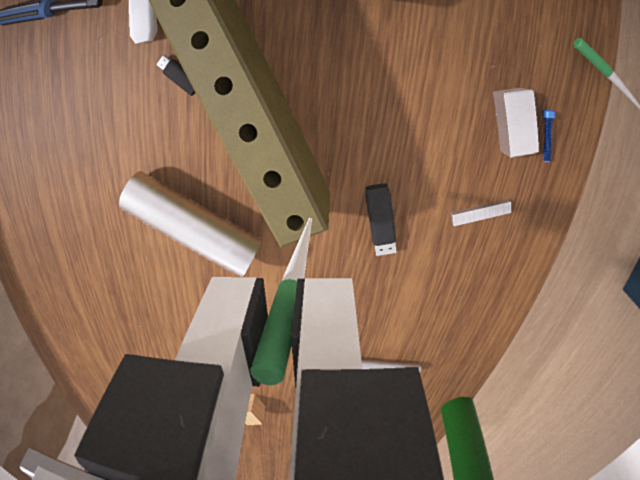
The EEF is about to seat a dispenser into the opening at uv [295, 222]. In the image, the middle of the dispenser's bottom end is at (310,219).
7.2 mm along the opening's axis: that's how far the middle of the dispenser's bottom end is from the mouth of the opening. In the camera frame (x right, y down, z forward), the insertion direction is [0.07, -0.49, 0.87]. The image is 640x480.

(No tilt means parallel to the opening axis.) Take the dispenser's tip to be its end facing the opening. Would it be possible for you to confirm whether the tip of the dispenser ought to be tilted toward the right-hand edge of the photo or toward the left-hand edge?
It ought to be tilted toward the left-hand edge.

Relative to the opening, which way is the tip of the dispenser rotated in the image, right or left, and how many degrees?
Right, 3 degrees

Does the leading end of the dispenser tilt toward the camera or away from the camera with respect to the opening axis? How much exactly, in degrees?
toward, 1°

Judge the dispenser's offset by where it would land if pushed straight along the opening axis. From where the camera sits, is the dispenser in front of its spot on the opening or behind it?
in front

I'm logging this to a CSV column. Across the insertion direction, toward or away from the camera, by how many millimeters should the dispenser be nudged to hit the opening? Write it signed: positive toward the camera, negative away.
-7.2
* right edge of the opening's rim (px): (303,224)
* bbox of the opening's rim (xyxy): [286, 214, 304, 230]
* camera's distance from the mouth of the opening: 16.3 cm
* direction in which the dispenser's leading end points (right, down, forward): [0.11, -0.49, 0.86]
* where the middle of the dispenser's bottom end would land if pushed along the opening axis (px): (311,212)
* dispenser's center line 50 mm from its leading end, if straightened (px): (299,283)
